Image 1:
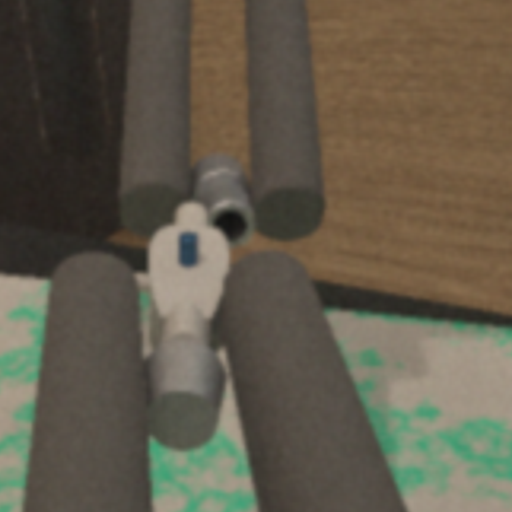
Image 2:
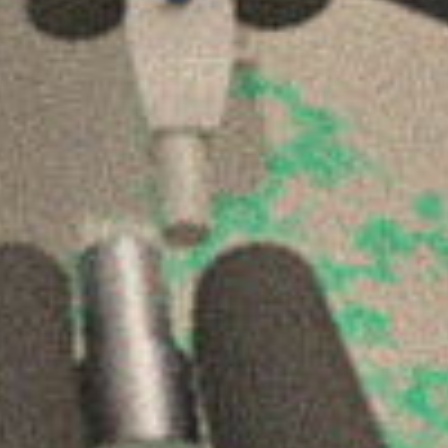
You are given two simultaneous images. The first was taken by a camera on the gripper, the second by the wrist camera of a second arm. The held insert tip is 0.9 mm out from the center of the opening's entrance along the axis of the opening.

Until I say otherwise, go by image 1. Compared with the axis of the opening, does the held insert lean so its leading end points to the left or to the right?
Right
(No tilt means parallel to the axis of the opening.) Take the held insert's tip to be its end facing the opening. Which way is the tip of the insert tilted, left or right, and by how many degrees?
Right, 6 degrees
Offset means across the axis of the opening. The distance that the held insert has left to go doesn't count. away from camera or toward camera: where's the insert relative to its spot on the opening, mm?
toward camera, 4.3 mm
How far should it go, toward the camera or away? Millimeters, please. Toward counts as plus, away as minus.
-4.3 mm
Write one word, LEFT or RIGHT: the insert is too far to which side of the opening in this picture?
LEFT
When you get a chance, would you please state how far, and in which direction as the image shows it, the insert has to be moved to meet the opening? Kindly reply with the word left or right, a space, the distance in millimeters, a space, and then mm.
right 6.6 mm
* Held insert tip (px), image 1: (191, 216)
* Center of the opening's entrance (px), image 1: (230, 225)
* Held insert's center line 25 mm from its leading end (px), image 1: (188, 280)
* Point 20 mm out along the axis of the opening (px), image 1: (243, 272)
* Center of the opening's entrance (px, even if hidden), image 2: (117, 258)
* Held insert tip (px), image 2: (184, 235)
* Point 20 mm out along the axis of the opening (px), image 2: (99, 114)
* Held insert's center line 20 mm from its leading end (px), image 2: (178, 96)
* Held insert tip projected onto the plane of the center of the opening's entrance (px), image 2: (186, 242)
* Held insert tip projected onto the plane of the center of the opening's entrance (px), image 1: (191, 214)
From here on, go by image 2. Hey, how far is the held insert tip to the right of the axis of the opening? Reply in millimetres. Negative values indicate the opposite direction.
7.8
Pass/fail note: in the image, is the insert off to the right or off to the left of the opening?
Off to the right
